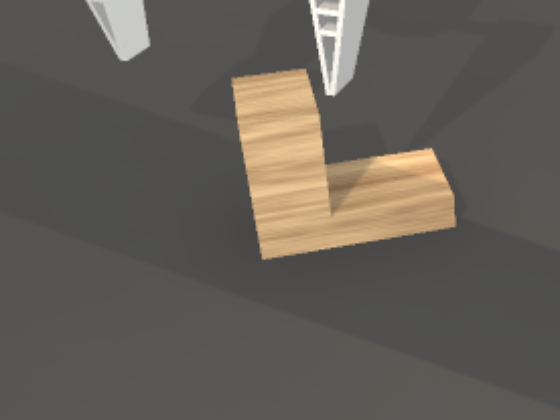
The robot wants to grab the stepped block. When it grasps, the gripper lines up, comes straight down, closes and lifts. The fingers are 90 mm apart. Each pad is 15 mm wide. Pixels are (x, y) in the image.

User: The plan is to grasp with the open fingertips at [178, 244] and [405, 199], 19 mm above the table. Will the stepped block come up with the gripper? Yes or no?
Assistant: Yes
